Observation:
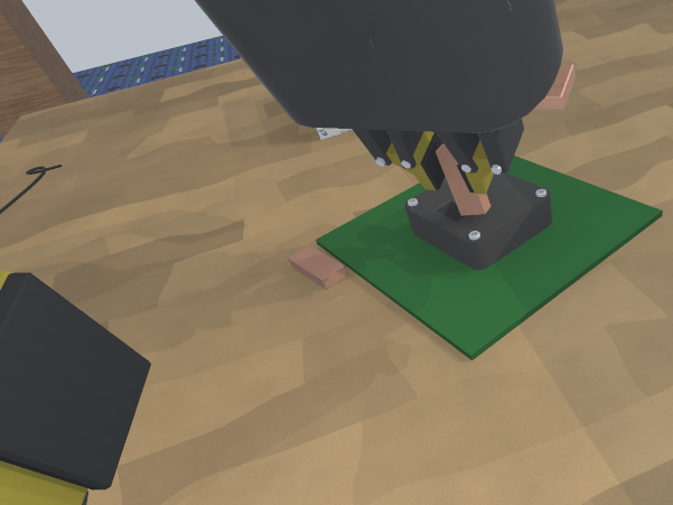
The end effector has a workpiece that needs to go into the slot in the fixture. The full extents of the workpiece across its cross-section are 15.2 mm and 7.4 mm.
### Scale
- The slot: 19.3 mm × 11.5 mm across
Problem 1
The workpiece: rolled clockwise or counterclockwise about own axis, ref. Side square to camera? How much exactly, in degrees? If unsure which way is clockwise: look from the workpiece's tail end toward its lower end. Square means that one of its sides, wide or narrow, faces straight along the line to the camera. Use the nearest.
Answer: Clockwise, 36°

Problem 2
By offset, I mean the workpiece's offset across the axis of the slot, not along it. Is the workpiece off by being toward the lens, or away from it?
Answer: Toward the lens, 11.3 mm.

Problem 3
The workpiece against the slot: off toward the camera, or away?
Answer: toward the camera

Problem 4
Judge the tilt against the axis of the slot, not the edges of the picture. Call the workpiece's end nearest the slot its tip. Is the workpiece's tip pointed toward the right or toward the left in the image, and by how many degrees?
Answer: Toward the right, 9°

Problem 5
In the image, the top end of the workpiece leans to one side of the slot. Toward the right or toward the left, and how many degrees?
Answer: Toward the left, 9°

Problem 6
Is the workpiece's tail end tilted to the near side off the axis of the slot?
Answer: No

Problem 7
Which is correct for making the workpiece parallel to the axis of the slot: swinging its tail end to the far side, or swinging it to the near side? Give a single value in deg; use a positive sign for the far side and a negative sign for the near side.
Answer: -6

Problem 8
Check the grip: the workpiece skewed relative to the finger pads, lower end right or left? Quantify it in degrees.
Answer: Right, 10°

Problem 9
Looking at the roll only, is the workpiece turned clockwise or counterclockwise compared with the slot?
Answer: Counterclockwise

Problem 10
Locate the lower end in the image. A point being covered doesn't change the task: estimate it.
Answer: [476, 211]

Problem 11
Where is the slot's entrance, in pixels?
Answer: [453, 210]

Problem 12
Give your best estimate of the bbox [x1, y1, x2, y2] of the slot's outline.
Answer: [435, 200, 472, 221]

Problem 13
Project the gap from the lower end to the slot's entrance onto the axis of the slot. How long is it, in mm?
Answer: 3.2 mm

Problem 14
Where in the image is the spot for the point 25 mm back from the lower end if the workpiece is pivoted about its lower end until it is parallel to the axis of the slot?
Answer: [467, 167]

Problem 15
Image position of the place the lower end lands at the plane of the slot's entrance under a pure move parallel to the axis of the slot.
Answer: [477, 216]
